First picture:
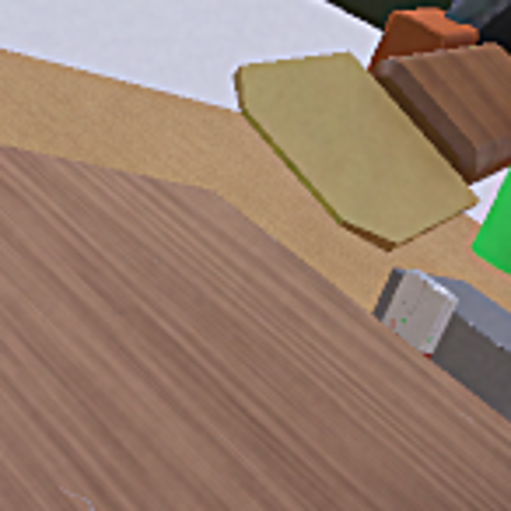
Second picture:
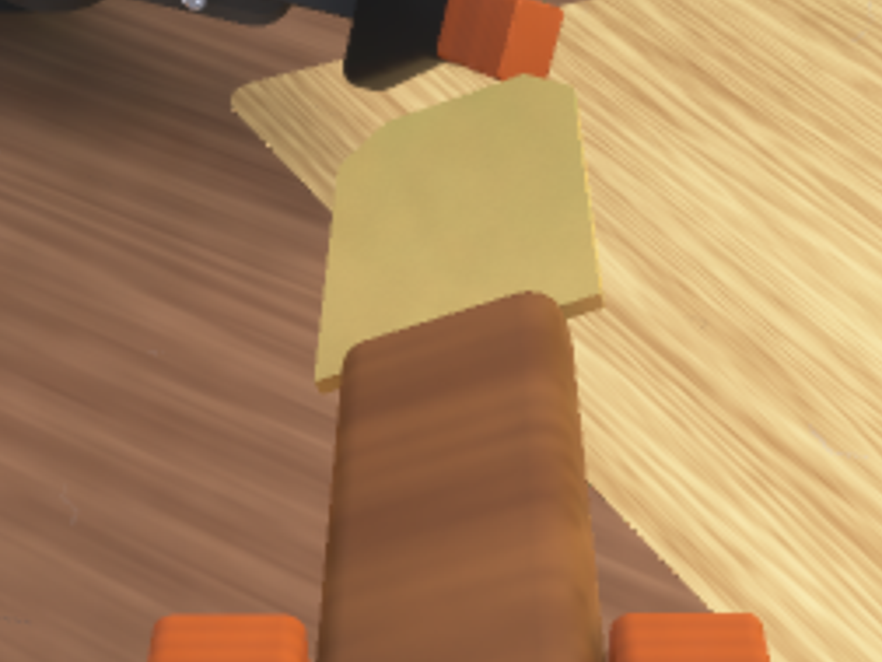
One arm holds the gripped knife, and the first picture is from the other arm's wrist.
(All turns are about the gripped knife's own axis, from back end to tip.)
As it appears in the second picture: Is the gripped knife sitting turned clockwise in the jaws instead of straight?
No
